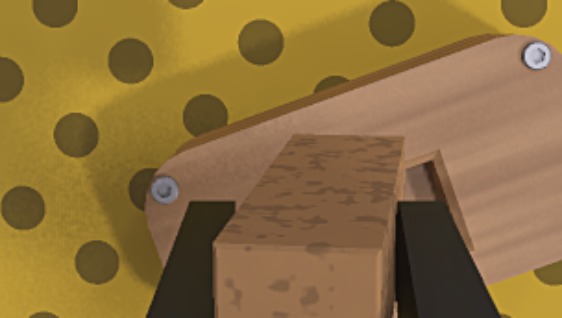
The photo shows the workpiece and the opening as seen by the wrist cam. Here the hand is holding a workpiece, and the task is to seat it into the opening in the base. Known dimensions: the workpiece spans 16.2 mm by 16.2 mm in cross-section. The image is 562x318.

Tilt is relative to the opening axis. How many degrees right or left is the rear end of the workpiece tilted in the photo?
8° left.
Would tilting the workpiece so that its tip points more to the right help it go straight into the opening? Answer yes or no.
no
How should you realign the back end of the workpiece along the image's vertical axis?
Tilt it up
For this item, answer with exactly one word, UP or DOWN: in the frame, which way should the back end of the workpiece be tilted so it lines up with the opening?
UP
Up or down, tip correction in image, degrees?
Down 5°
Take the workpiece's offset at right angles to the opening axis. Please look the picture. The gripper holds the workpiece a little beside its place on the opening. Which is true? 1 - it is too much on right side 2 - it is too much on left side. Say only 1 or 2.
2
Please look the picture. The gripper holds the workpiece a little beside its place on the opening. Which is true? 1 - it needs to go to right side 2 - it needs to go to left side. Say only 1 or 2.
1
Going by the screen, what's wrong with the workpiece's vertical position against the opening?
It's high
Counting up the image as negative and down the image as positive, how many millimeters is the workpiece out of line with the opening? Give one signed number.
-11.8 mm
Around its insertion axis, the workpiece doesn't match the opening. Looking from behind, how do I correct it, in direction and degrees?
Counter-clockwise by 20°
